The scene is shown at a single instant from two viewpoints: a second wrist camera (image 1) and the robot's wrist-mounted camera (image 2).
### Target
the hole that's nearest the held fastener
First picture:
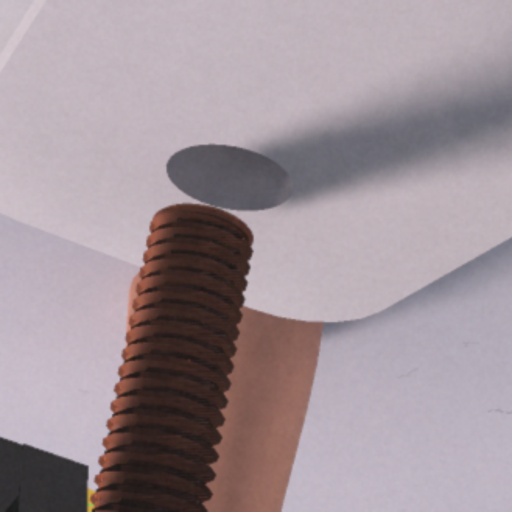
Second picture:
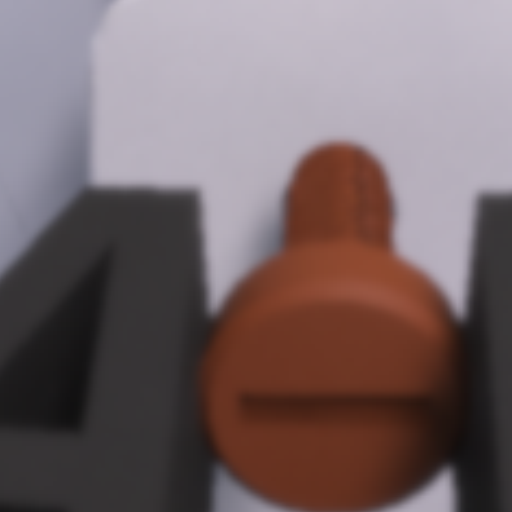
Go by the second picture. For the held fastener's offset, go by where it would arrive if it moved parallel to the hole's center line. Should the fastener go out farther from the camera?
Yes

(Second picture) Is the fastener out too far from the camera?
No

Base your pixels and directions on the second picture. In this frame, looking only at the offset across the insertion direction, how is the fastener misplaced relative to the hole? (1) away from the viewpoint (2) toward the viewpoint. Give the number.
2
